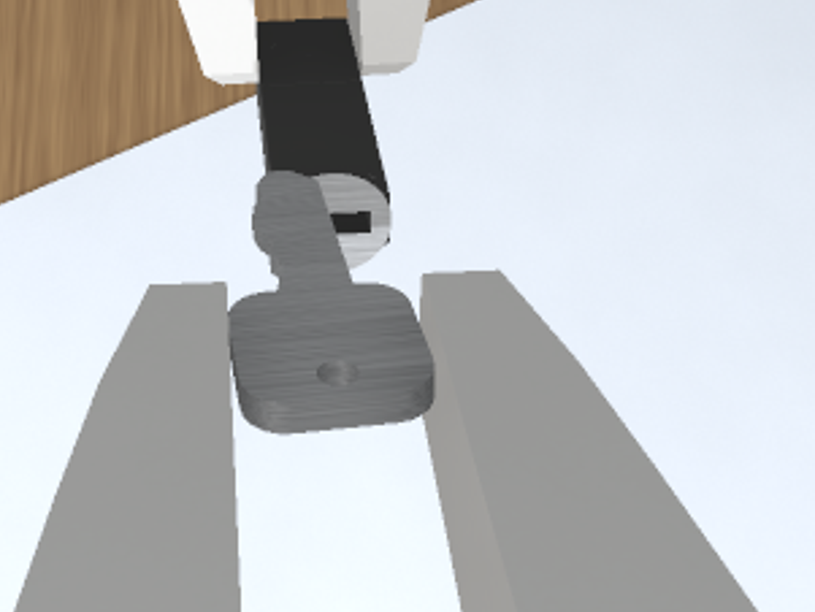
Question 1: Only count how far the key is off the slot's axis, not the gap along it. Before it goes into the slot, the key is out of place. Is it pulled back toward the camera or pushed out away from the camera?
Pulled back

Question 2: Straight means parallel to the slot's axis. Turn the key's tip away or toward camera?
toward

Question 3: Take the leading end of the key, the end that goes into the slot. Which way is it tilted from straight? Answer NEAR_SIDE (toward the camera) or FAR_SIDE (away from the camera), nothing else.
FAR_SIDE

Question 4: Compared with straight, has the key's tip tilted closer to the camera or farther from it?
Farther from the camera.

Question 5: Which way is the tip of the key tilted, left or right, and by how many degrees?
Left, 5 degrees

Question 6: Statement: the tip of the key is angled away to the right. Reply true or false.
false

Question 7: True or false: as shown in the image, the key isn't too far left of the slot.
False

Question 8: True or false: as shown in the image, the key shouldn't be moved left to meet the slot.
True
